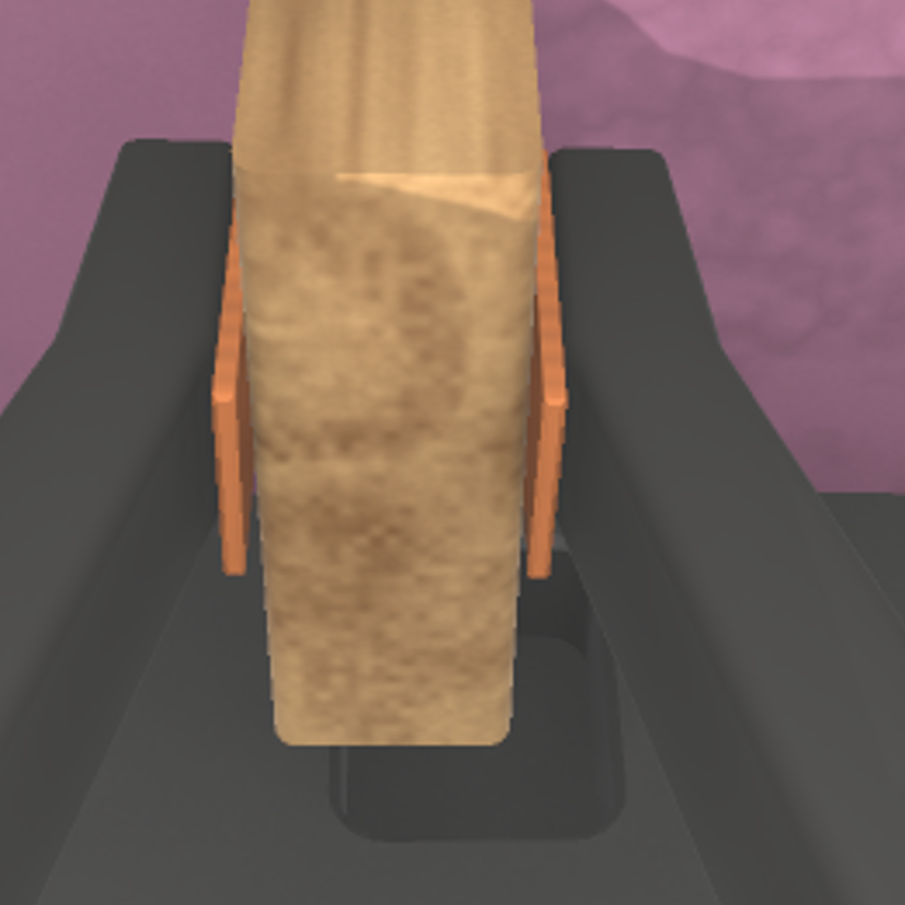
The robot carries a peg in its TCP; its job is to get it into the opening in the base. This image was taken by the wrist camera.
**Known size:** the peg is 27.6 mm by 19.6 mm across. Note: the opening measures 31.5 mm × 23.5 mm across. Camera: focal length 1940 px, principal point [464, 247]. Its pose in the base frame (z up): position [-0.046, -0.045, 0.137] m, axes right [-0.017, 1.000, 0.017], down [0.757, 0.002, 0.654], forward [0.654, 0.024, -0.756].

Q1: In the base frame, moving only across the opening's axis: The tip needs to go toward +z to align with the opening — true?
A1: Yes
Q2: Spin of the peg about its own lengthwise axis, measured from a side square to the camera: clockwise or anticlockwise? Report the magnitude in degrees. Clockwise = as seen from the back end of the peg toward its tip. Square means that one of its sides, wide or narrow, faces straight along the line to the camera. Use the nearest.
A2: Clockwise, 1°
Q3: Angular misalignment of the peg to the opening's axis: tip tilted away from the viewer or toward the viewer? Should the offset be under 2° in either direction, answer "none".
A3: none
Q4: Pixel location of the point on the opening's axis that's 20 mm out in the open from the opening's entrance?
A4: [479, 529]
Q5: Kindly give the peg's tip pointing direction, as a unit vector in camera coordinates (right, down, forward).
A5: [-0.02, 0.76, 0.65]
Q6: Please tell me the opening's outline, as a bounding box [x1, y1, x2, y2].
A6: [338, 542, 618, 831]
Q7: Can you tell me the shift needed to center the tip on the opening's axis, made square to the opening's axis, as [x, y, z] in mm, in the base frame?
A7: [0.0, 7.2, 1.4]
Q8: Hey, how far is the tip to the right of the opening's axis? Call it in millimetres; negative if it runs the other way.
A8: -7
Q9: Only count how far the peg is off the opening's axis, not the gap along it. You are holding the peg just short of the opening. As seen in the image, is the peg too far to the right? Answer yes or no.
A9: No
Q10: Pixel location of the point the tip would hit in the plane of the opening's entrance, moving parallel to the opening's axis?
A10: [394, 664]
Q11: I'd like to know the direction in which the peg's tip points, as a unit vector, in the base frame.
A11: [1.00, 0.00, 0.00]
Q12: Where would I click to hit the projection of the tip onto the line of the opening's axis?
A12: [476, 625]
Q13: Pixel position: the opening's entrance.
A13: [474, 676]
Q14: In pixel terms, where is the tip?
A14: [394, 612]
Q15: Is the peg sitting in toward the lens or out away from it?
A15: out
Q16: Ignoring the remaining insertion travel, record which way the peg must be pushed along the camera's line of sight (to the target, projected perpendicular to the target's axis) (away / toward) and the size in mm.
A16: Toward, 1 mm
